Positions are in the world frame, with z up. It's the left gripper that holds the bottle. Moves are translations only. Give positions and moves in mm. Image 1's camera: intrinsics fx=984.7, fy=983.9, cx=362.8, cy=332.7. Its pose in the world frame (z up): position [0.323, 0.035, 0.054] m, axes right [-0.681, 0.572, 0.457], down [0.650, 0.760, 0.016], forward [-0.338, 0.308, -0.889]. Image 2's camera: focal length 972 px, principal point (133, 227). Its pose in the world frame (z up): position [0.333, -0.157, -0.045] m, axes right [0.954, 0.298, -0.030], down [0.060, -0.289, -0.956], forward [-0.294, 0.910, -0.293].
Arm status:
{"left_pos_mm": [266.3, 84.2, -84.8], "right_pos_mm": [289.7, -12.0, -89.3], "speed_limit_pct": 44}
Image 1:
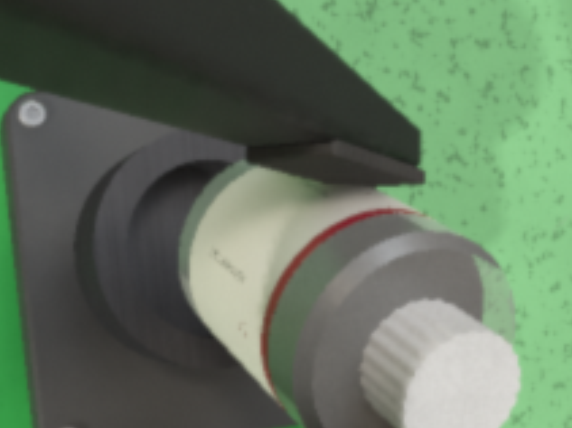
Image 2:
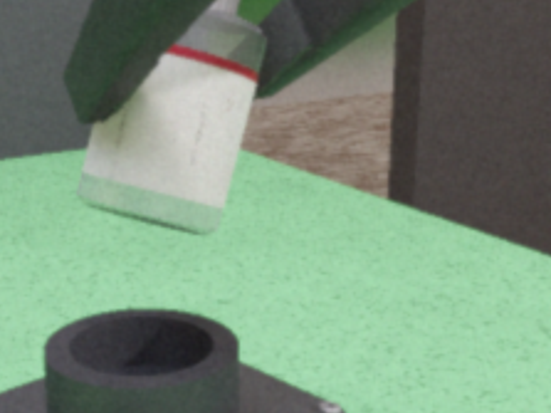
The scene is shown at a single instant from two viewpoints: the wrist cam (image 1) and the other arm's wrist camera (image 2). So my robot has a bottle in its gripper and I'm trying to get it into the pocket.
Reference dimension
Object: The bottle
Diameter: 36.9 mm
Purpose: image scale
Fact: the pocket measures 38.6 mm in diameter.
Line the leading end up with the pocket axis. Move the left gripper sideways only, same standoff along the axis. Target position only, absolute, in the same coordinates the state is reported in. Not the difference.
[264.6, 83.4, -84.8]
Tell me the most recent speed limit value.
44%
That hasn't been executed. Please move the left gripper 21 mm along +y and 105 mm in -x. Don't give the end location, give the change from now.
[-105.0, 21.0, 0.0]
